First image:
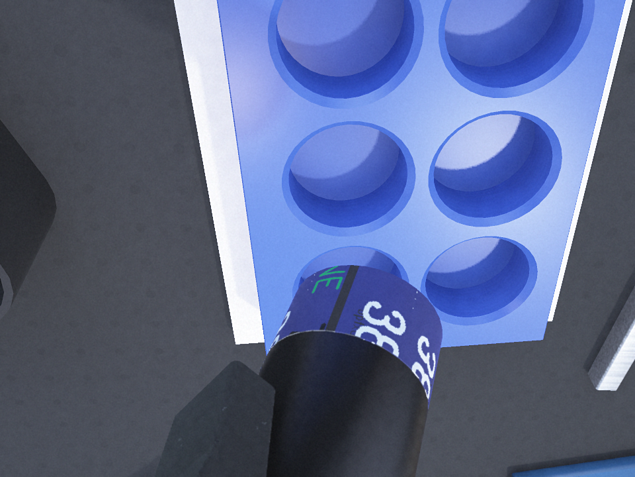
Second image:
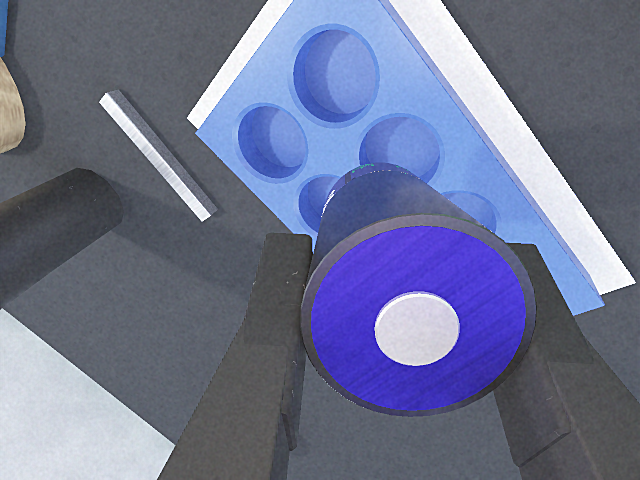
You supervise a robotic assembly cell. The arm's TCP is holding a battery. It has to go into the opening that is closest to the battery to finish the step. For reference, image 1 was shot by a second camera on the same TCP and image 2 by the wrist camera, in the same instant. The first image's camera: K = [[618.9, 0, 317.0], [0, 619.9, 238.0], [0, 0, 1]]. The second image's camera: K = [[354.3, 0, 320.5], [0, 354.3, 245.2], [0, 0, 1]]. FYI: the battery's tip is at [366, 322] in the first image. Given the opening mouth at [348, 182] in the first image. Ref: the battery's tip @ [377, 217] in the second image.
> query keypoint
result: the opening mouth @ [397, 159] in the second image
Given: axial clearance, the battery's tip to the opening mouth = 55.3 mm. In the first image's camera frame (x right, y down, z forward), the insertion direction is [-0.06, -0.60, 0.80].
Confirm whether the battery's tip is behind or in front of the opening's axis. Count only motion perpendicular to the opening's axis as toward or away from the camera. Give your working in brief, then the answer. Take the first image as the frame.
The first image: tip at [366, 322], opening at [348, 182]
The second image: tip at [377, 217], opening at [397, 159]
Let g be the gap along the axis, d the offset away from the first image's camera, and s the offset to the right in the first image
s ≈ -1.7 mm
In the first image it looks 30.3 mm out along the axis: 0.53 g + 0.85 d + 0.01 s = 30.3
In the second image it looks 18.0 mm out along the axis: 0.36 g - 0.42 d + 0.83 s = 18.0
Solving: g = 55.3 mm, d = 1.2 mm
=> behind
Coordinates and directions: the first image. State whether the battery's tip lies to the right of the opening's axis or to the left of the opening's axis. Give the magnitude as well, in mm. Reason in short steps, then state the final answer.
Tip at [366, 322], opening at [348, 182]
Gap along the axis ≈ 55.3 mm
Pushed straight in, it lands at [343, 187]
Its miss has a component of 6.1 px to the left
Scale that way ≈ 3.48 px/mm
Offset = 6.1 / 3.48 = 1.8 mm
=> left, 1.8 mm
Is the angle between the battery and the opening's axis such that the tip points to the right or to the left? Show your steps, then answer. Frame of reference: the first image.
Tip at [366, 322]
30 mm back along its center line: [327, 439]
If it were straight, that would be at [386, 440]
The difference has a component of 58.0 px to the left
At about 5.56 px/mm, that's 58.0 / 5.56 = 10.4 mm
Its rear end leans asin(10.4 / 30) = 20° that way, so its tip points to the right
=> right
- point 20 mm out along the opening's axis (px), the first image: [356, 222]
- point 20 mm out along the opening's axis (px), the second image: [391, 177]
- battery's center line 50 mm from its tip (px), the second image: [403, 292]
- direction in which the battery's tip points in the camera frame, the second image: [0.06, -0.33, 0.94]
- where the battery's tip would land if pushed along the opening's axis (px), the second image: [398, 154]
